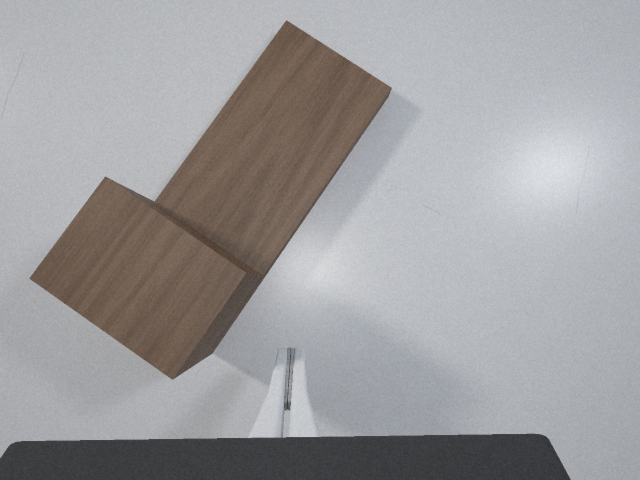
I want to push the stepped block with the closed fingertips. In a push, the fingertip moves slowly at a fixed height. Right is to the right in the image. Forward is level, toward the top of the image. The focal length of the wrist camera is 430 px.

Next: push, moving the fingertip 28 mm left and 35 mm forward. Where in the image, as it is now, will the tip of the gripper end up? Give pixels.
[217, 259]

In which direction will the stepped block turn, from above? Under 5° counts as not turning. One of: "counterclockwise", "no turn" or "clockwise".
no turn

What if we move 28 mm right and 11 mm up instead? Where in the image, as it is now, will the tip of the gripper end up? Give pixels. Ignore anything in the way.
[367, 355]

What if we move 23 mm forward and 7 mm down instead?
[292, 288]

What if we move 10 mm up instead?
[289, 355]
